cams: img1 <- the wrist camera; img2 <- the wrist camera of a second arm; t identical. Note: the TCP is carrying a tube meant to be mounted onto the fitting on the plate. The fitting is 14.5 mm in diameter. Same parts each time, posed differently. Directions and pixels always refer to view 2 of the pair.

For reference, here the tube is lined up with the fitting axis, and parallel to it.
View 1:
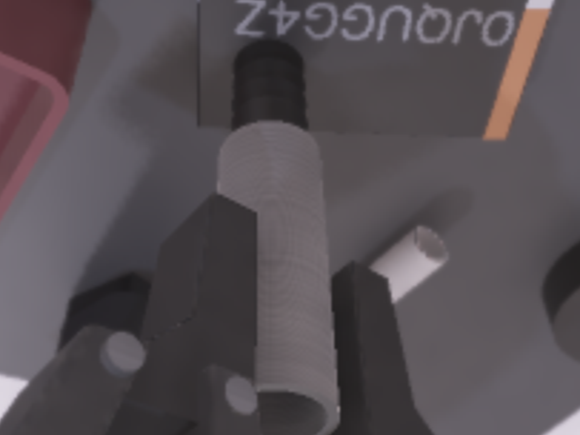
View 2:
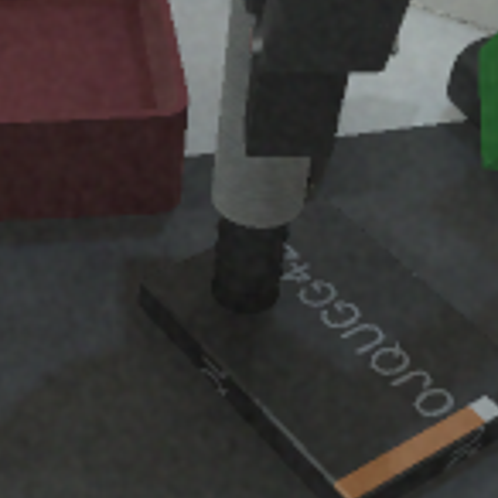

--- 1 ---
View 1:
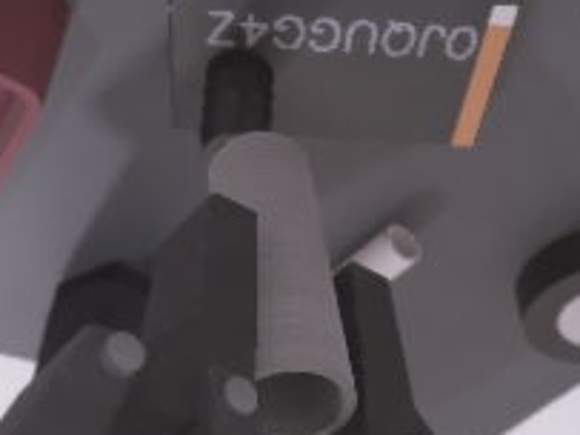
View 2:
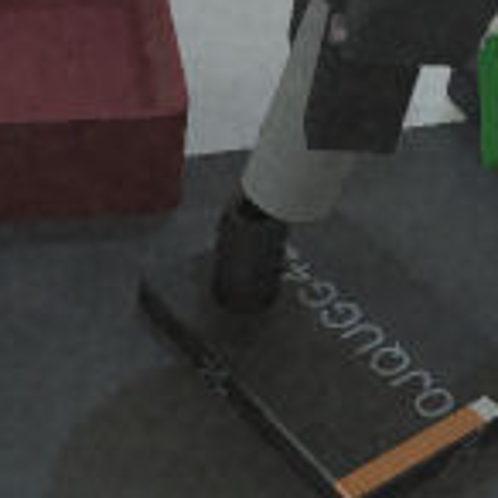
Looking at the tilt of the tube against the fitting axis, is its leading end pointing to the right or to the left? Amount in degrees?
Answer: left, 11°

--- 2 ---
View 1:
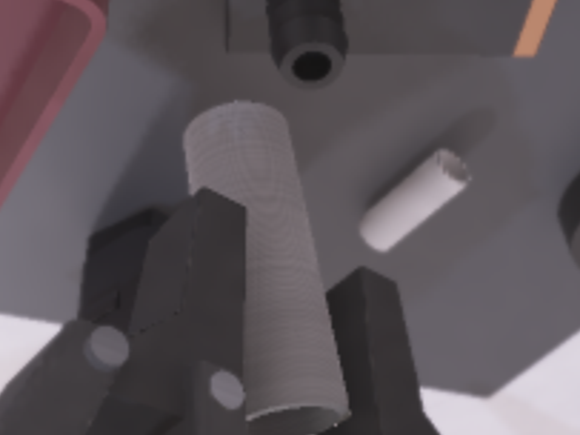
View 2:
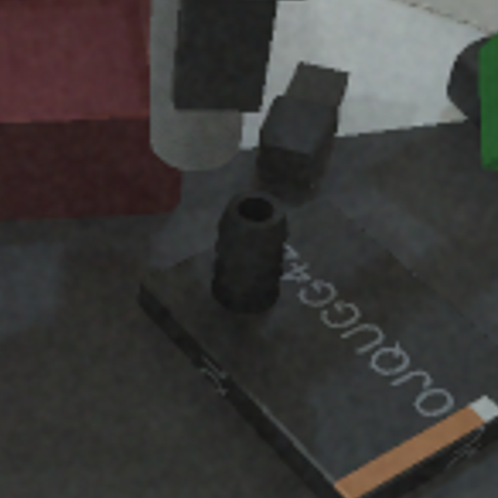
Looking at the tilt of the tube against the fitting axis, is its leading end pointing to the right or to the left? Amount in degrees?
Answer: right, 1°
